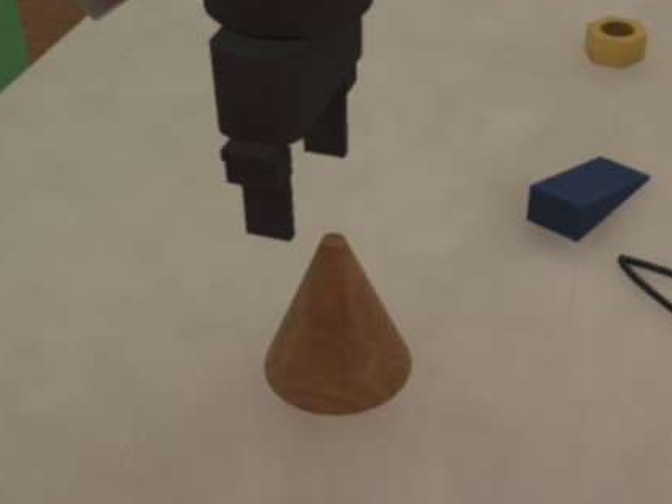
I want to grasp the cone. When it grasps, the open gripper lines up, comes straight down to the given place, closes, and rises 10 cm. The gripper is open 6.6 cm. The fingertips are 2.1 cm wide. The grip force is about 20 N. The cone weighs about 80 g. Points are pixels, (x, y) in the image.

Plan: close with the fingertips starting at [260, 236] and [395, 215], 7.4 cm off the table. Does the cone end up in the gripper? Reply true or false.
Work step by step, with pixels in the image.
Way in: clear.
The fingers overlap it by 0.3 cm from their tips.
They only catch its edge, so the first finger pushes it aside.
Answer: false
